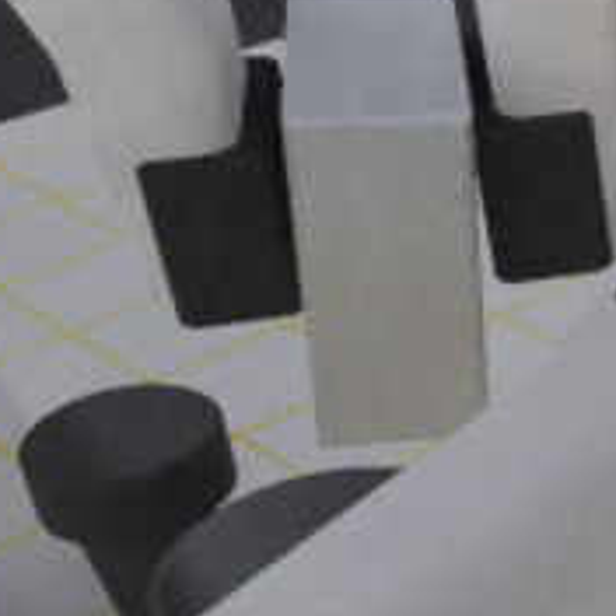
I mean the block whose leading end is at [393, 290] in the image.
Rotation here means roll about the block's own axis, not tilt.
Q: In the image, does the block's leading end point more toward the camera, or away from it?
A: Toward
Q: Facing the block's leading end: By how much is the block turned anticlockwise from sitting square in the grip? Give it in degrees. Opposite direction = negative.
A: -6
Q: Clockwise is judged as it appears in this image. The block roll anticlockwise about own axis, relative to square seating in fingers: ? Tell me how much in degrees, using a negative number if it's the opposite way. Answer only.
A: -6
